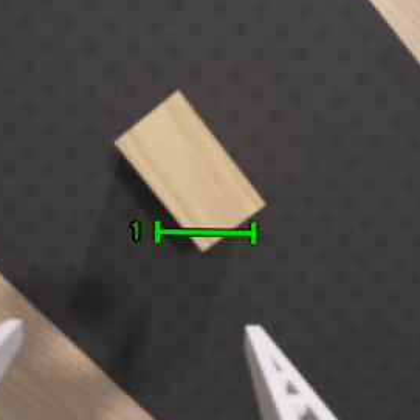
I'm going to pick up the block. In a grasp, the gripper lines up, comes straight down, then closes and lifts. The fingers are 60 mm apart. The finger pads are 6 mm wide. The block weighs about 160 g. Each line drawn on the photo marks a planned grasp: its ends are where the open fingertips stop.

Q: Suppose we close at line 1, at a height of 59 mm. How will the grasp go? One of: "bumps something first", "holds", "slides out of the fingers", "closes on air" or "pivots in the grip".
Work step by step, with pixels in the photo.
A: Open fingertips: (157, 231) and (253, 233)
Way in: clear.
The fingers overlap it by 5 mm from their tips.
They meet a corner or a slope.
That's too steep for friction to hold.
Answer: slides out of the fingers
